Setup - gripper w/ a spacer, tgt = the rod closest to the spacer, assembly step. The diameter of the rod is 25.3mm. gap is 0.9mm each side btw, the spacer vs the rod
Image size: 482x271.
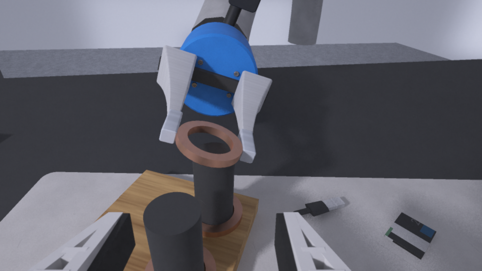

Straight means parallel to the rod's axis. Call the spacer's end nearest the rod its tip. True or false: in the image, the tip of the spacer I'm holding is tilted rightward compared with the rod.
False

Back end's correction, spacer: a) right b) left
b

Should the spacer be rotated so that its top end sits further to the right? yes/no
no

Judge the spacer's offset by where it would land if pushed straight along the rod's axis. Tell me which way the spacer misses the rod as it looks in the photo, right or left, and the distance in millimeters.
Left, 2.9 millimeters

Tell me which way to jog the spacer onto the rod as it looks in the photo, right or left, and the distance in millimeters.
Right, 2.9 millimeters
